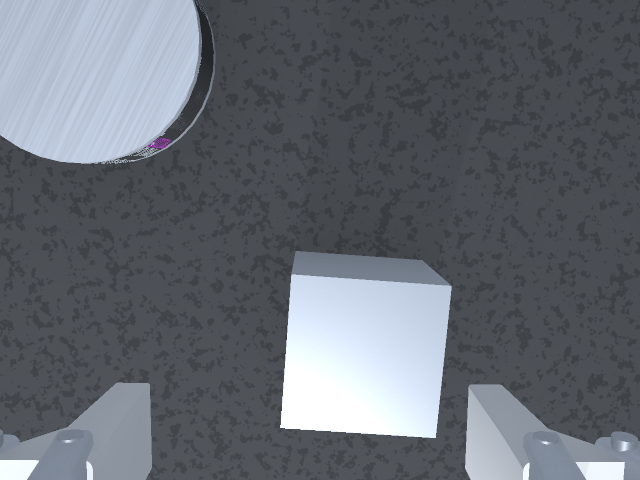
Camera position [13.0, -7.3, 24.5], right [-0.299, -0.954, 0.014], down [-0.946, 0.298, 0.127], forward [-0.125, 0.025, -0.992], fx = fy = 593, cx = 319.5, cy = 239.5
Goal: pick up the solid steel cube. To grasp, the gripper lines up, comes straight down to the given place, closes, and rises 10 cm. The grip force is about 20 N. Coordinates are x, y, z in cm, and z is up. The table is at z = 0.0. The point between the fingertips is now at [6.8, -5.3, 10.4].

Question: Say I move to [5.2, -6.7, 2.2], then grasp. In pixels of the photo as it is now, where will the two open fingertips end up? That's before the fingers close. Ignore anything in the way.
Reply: [255, 362] and [458, 363]

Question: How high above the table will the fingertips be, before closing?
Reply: 2.2 cm

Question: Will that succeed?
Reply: Yes

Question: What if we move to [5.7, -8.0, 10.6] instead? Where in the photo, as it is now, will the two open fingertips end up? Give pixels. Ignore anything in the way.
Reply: [268, 439] and [586, 441]

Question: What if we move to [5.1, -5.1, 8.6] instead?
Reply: [182, 456] and [461, 457]
